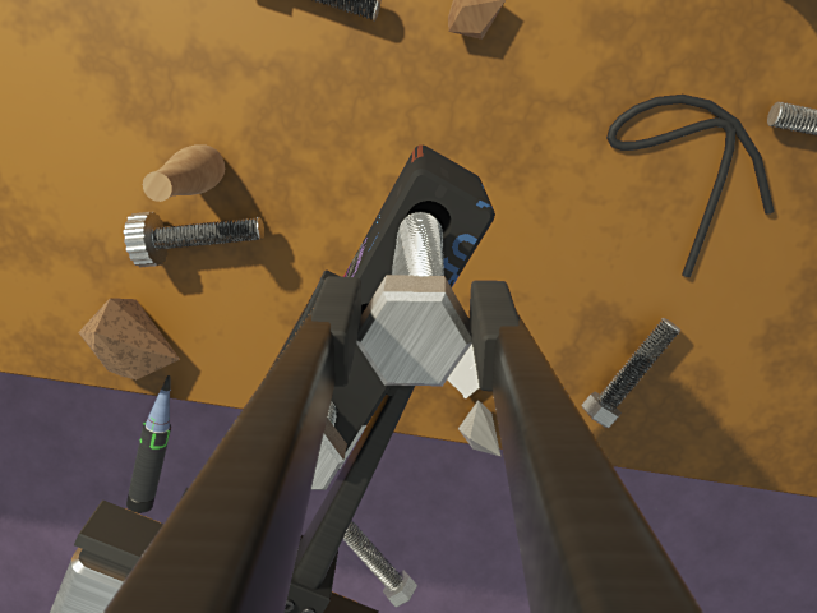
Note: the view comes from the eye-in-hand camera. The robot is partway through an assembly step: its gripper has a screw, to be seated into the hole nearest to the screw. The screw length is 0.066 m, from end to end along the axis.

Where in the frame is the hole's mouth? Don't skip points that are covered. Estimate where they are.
(428, 223)
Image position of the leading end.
(420, 232)
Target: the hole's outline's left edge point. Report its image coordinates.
(404, 223)
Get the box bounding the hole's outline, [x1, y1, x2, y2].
[405, 200, 451, 246]
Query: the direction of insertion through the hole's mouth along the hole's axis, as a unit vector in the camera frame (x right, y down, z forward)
[0.02, -0.36, 0.93]
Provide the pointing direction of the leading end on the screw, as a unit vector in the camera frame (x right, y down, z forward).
[0.03, -0.40, 0.92]
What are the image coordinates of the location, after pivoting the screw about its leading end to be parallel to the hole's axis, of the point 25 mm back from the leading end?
(420, 260)
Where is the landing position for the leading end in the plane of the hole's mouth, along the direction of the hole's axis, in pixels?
(420, 228)
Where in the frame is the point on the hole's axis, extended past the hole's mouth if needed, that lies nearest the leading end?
(428, 227)
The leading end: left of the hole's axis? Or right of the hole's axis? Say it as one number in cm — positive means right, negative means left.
-0.21
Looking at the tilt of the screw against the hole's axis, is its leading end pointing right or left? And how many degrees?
right, 1°
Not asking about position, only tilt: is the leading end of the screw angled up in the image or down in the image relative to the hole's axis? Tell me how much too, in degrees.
up, 2°
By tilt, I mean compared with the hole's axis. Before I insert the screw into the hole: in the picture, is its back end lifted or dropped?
Dropped
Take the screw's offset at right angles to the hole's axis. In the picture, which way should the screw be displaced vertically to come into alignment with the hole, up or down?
Up
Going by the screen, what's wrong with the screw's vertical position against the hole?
It's low
